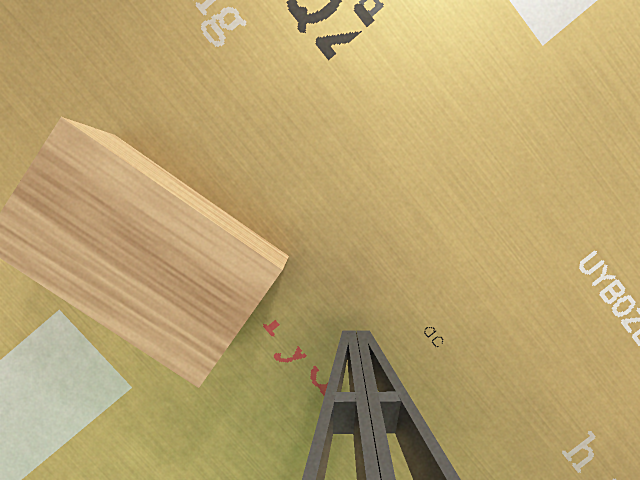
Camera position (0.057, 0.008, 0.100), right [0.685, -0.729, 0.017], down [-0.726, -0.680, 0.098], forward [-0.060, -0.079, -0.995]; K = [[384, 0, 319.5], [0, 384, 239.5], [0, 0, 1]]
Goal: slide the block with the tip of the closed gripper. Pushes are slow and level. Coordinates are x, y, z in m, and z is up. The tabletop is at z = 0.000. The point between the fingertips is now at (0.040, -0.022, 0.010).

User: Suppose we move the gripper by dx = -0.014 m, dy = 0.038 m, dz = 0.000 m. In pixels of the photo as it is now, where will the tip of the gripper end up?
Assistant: (198, 271)

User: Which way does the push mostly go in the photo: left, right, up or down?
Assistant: left

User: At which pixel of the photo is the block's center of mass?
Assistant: (153, 251)

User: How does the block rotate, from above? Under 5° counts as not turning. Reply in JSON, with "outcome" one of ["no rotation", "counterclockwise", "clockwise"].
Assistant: {"outcome": "no rotation"}

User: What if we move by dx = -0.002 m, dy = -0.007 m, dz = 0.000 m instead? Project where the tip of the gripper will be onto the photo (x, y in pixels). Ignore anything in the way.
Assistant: (370, 361)
